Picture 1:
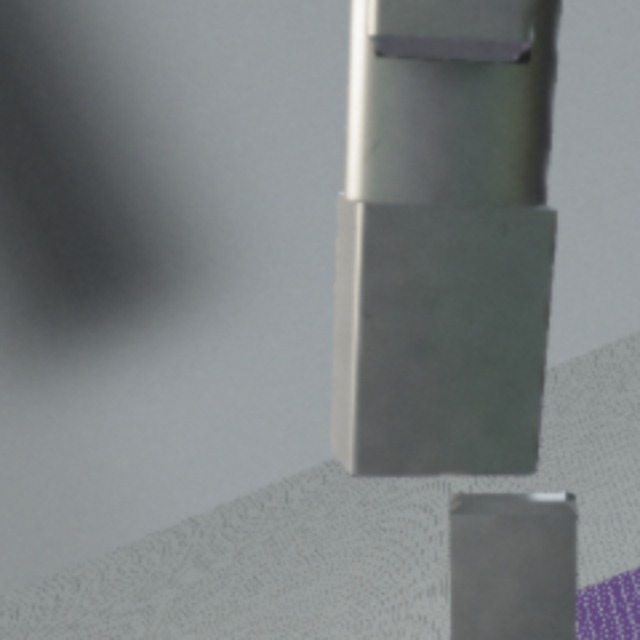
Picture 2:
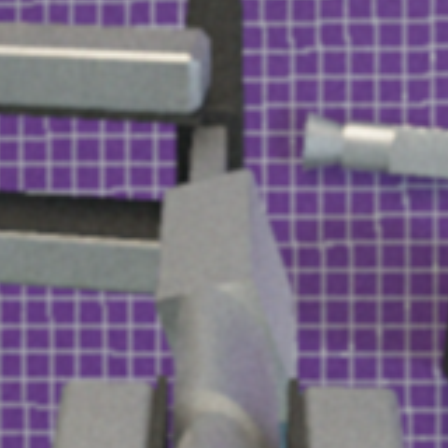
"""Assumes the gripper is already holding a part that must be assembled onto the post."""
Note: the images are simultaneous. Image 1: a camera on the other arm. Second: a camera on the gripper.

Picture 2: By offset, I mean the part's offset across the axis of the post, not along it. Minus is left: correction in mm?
-2.3 mm

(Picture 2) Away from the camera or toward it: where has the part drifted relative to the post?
Toward it

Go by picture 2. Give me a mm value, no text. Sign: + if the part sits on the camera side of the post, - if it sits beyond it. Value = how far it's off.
6.6

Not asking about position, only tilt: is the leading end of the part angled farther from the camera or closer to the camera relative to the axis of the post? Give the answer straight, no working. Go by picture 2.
closer

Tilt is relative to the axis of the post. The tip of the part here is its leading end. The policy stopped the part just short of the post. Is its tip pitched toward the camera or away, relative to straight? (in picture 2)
Its tip is pitched toward the camera.

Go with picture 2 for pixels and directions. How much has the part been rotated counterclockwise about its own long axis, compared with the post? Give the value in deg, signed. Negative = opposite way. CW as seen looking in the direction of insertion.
17.1
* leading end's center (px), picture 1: [431, 462]
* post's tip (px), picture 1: [513, 496]
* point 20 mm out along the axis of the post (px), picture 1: [513, 240]
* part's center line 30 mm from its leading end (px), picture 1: [453, 70]
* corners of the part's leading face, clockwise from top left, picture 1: [328, 449], [506, 448], [539, 476], [349, 478]
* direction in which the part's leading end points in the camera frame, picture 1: [-0.05, 0.94, 0.34]
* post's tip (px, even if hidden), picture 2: [204, 290]
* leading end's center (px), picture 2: [228, 242]
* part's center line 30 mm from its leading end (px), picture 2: [227, 424]
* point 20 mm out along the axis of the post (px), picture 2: [200, 392]
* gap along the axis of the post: 0.22 cm
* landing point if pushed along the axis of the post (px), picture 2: [228, 233]
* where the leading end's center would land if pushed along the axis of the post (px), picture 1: [432, 488]
